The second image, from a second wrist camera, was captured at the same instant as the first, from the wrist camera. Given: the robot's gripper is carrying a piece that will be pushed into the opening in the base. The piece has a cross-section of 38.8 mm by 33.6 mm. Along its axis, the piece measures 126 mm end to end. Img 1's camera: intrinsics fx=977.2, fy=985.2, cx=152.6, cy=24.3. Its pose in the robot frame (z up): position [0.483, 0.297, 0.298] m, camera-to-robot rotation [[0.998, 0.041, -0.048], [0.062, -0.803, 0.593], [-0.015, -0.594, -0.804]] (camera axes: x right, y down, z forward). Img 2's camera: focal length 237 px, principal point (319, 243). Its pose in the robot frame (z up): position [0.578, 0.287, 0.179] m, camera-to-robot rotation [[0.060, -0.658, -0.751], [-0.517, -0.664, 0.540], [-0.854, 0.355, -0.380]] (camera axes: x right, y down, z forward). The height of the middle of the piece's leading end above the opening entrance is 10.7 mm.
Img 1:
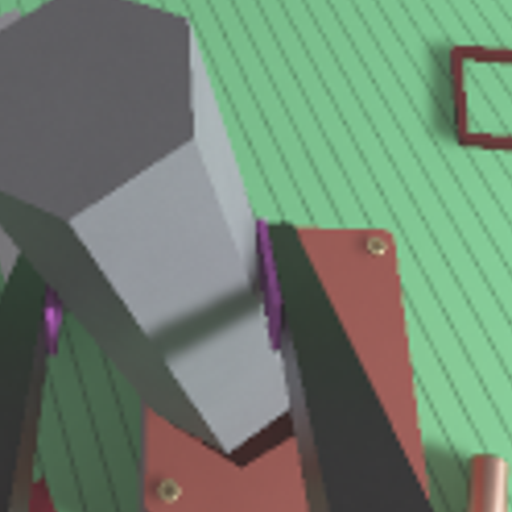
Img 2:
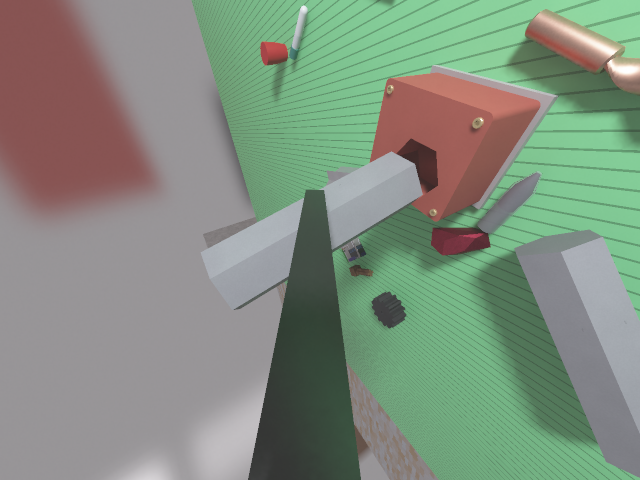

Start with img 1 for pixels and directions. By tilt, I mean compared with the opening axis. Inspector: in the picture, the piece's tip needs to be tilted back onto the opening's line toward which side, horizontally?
Left

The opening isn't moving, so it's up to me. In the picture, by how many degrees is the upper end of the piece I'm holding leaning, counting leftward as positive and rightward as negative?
12°

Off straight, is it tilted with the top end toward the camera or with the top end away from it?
Top toward

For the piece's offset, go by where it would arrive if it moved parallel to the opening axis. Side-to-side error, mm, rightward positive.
-4 mm

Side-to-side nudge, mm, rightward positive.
4 mm

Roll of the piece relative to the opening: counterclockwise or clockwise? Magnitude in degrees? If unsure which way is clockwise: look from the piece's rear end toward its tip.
counterclockwise, 2°

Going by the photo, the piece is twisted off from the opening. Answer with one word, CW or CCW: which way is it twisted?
CCW
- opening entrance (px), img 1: (238, 381)
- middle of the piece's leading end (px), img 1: (222, 367)
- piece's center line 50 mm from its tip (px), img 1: (181, 291)
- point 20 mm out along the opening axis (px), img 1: (243, 355)
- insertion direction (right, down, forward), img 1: [0.01, 0.59, 0.80]
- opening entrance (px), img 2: (413, 170)
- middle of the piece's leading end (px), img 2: (399, 180)
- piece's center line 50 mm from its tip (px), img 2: (337, 216)
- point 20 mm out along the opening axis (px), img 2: (391, 178)
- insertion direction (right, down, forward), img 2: [0.85, -0.36, 0.38]
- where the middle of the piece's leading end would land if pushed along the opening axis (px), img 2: (411, 176)
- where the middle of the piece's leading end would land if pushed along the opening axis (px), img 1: (220, 380)
